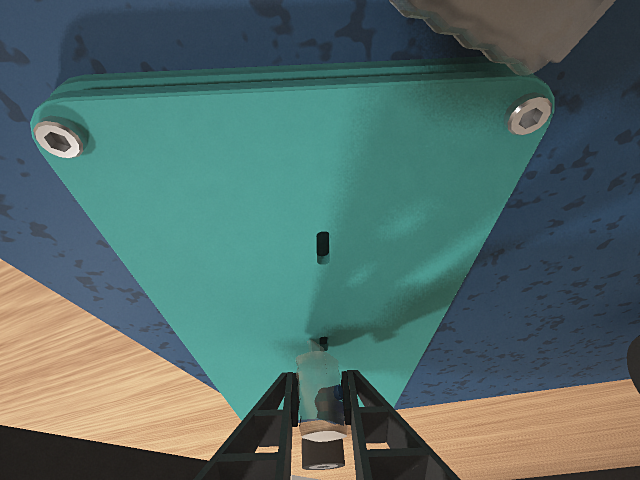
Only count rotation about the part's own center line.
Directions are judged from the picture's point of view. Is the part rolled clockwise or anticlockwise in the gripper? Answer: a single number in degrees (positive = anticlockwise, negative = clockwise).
26
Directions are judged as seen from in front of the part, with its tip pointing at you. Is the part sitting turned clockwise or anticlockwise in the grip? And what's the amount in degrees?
26 degrees clockwise
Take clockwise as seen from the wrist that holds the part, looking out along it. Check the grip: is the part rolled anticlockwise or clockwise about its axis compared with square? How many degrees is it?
26 degrees anticlockwise
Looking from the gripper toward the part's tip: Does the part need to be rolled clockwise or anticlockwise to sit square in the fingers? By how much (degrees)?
26 degrees clockwise
